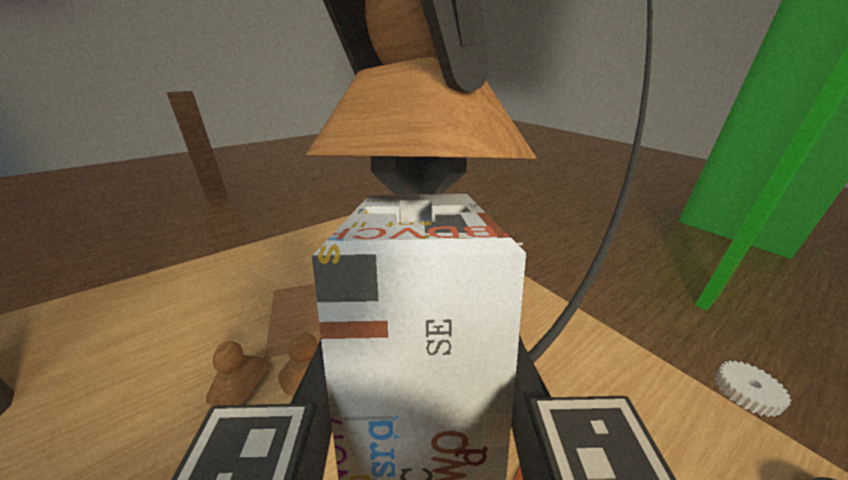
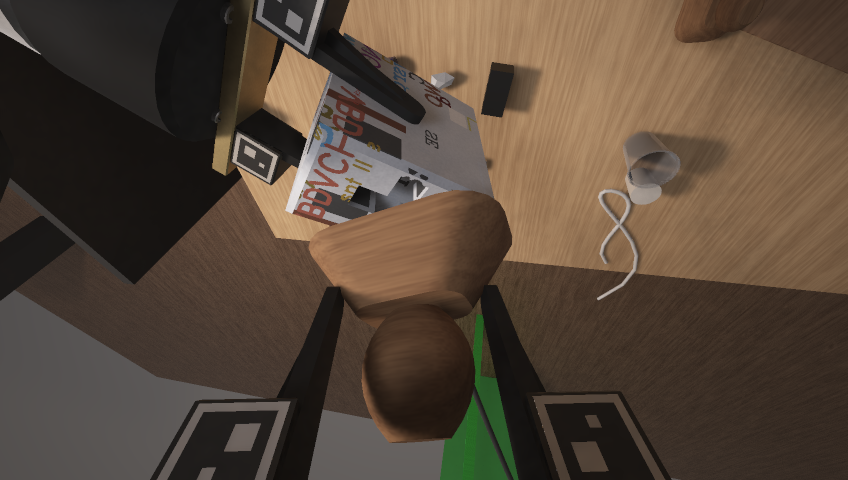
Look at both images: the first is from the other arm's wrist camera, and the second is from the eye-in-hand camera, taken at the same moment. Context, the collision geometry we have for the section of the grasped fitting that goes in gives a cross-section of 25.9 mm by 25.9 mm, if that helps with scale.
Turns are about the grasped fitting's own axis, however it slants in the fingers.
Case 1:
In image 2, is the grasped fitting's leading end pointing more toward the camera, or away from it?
away
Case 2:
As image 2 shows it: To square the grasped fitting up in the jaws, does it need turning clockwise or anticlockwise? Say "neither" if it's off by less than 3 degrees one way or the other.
clockwise
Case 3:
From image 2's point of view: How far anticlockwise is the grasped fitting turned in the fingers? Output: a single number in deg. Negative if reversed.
23.1
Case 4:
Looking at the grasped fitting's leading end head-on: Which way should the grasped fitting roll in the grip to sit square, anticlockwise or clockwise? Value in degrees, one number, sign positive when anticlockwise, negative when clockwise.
23.1
